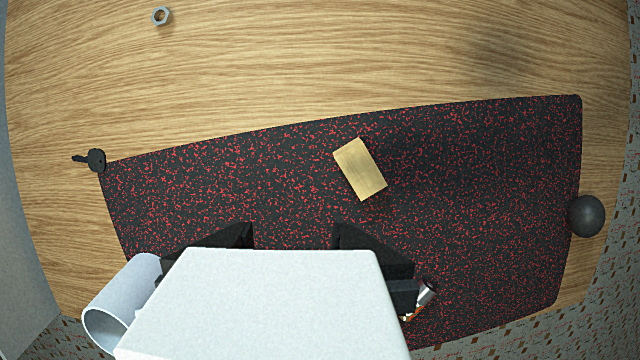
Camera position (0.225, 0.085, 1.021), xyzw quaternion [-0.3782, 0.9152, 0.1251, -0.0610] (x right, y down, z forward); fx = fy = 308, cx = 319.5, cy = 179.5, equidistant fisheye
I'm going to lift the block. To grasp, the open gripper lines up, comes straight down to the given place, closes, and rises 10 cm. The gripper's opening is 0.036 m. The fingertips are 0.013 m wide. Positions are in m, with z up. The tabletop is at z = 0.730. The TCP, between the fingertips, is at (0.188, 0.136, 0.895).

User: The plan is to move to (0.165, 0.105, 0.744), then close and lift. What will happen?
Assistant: A finger hits the block on the way in.
